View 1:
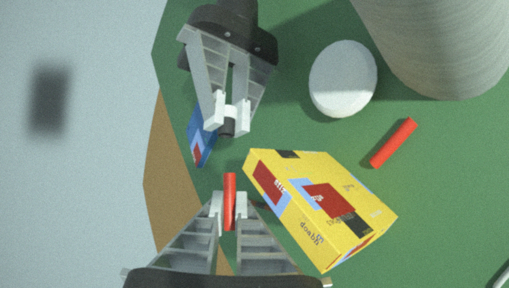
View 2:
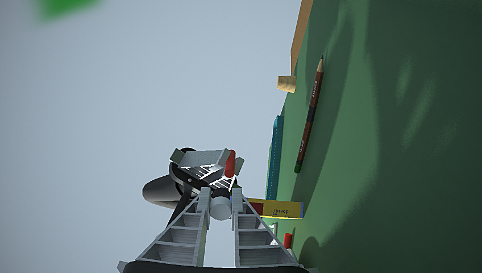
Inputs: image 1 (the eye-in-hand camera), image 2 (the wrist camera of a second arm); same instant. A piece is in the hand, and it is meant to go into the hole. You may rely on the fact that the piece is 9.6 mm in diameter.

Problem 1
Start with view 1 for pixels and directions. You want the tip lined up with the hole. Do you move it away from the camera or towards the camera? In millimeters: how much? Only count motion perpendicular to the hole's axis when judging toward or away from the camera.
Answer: 4.4 mm towards
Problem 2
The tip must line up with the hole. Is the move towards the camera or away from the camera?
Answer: Towards
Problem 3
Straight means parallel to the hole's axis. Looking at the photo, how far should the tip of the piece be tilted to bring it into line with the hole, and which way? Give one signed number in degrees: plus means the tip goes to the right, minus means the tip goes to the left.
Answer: 2.4°
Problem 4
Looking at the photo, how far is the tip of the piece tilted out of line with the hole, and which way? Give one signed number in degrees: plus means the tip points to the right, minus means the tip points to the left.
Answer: -2.4°
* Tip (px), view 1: (229, 173)
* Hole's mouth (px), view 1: (225, 135)
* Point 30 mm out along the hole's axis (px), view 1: (224, 172)
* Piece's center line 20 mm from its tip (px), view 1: (229, 198)
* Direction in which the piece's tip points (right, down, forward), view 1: [-0.03, -0.96, 0.28]
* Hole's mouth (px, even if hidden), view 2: (221, 194)
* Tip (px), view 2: (229, 173)
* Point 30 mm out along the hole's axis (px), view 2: (223, 175)
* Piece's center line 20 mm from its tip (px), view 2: (230, 163)
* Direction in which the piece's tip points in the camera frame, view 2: [-0.01, 0.36, -0.93]
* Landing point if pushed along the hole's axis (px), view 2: (228, 192)
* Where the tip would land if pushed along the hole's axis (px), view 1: (231, 137)
